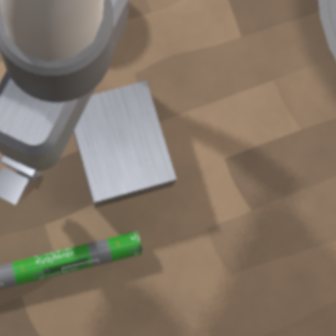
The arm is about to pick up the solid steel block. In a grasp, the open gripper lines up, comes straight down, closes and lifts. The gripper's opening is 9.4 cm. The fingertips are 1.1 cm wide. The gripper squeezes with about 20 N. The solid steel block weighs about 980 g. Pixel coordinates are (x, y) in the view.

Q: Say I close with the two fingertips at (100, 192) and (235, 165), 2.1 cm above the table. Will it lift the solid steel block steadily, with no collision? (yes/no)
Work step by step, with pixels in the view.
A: Way in: a finger hits the solid steel block at (101, 198).
Answer: no
